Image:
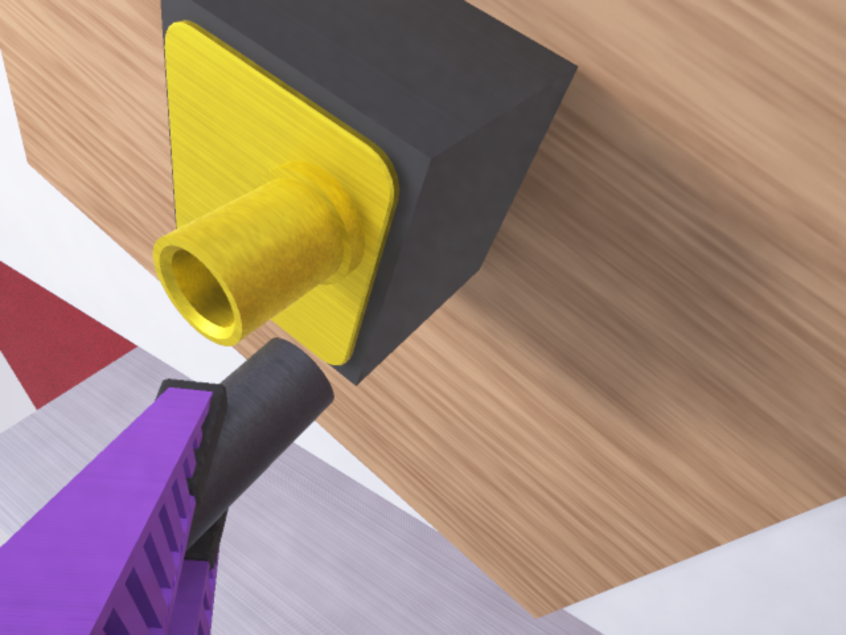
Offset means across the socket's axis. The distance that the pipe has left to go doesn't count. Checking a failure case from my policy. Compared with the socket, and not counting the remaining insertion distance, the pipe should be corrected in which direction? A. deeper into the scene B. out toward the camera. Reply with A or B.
A
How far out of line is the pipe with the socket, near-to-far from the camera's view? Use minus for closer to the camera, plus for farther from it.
-15.8 mm
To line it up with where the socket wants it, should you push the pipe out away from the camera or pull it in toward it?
Push out
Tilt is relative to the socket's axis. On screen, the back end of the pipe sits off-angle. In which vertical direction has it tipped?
Down
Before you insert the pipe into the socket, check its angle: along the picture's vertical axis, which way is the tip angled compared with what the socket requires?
Up
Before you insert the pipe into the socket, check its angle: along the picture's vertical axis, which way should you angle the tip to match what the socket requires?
Down
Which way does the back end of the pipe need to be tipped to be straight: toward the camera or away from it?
The back end needs to be tipped toward the camera.
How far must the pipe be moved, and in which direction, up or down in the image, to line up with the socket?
21.9 mm up
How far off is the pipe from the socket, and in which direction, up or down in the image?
21.9 mm down
